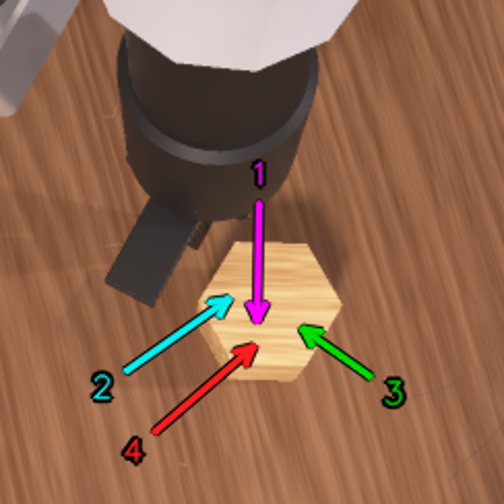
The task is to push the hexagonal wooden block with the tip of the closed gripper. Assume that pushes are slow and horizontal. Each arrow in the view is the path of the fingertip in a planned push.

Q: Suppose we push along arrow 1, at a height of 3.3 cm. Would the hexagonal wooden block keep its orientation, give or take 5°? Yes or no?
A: No
